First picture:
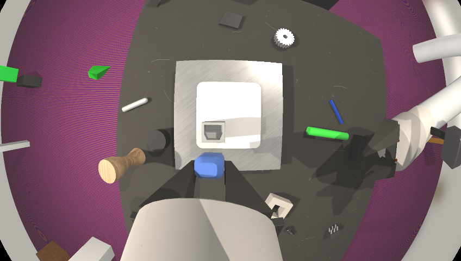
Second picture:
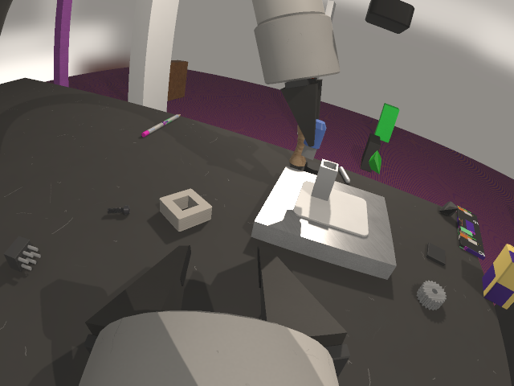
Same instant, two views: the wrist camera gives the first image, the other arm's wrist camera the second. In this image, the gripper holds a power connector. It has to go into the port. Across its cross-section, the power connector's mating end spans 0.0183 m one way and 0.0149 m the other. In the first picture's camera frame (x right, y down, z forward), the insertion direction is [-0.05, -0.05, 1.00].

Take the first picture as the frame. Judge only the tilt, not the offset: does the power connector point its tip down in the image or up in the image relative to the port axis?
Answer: Down
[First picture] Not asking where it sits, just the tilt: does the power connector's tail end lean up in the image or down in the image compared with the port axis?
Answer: Up
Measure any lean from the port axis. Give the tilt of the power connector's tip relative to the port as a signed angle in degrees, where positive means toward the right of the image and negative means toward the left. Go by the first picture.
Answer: +2°
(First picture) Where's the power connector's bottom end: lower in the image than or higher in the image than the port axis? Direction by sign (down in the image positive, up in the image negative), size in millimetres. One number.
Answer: 27.7
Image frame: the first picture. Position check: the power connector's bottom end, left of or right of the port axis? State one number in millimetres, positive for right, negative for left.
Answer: 0.1
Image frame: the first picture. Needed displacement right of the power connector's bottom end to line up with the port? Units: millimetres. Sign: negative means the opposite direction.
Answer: -0.1
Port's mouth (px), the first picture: (213, 132)
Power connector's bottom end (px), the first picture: (213, 159)
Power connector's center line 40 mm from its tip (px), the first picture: (208, 169)
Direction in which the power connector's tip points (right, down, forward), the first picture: [-0.01, 0.01, 1.00]
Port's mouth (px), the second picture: (329, 164)
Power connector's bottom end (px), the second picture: (307, 155)
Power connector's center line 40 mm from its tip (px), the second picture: (318, 123)
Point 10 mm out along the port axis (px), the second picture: (332, 157)
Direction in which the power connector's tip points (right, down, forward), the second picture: [-0.25, 0.85, 0.47]
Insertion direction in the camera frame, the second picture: [-0.18, 0.85, 0.49]
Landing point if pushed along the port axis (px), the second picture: (307, 158)
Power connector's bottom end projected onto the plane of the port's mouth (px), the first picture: (213, 158)
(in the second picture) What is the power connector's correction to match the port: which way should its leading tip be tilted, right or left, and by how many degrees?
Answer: Right, 4 degrees
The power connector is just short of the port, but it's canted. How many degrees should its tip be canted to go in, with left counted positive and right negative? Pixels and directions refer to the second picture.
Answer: -4°
